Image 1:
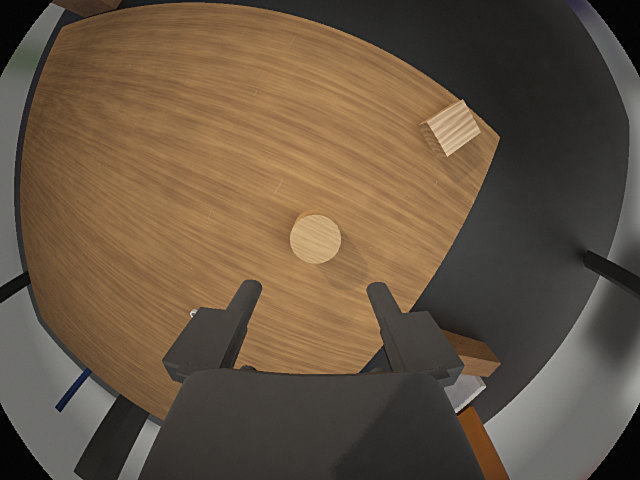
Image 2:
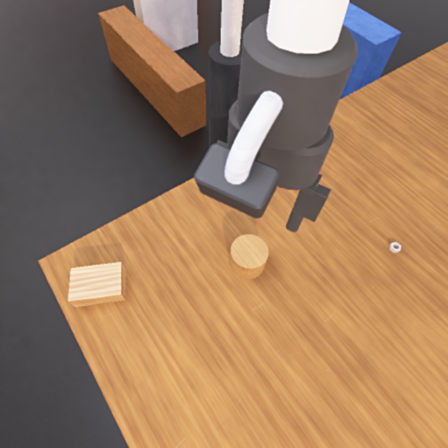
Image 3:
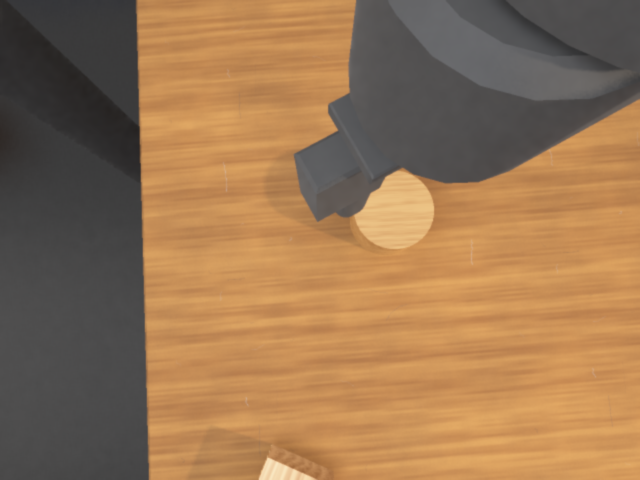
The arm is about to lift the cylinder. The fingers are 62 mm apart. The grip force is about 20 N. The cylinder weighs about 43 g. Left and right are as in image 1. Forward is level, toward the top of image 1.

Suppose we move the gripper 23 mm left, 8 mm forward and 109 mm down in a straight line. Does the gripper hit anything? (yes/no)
yes
